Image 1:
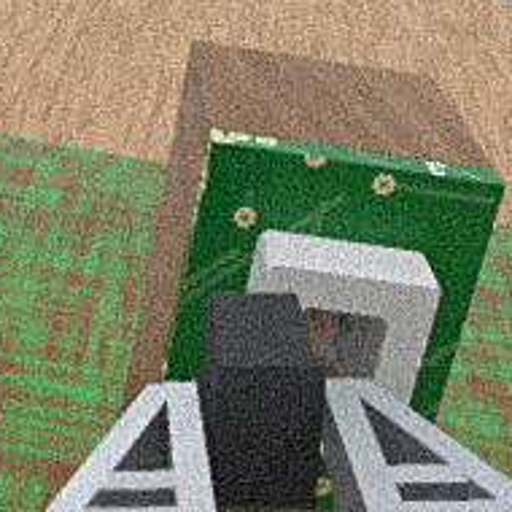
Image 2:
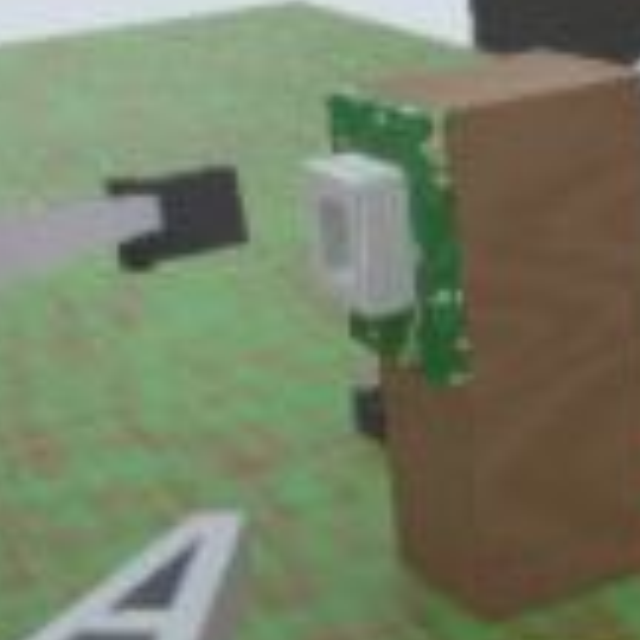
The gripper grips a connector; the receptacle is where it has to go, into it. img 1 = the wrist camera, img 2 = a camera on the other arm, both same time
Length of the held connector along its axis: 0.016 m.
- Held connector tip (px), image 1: (249, 348)
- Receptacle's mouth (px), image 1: (331, 366)
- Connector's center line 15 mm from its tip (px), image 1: (266, 433)
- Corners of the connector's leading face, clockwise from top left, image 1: (207, 290), (298, 290), (290, 404), (202, 403)
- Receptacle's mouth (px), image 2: (335, 240)
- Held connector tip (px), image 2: (232, 203)
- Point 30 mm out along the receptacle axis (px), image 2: (124, 287)
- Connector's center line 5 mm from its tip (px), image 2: (198, 210)
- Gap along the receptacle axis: 10.1 mm
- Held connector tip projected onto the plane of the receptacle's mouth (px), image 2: (299, 189)
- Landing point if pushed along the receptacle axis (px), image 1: (239, 299)
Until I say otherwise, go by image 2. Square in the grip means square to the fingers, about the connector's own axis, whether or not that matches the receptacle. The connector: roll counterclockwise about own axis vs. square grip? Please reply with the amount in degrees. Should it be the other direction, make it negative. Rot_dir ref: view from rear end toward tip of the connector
-2
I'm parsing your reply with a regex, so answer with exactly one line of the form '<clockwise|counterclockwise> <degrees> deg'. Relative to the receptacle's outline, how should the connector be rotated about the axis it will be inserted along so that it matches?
clockwise 9 deg
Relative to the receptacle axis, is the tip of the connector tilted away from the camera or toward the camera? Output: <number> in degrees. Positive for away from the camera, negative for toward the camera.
0
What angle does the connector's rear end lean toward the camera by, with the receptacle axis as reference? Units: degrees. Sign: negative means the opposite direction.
0
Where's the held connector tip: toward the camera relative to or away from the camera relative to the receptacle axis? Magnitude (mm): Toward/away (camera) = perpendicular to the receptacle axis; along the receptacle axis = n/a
Away, 7.9 mm
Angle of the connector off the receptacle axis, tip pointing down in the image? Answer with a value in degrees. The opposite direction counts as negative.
0
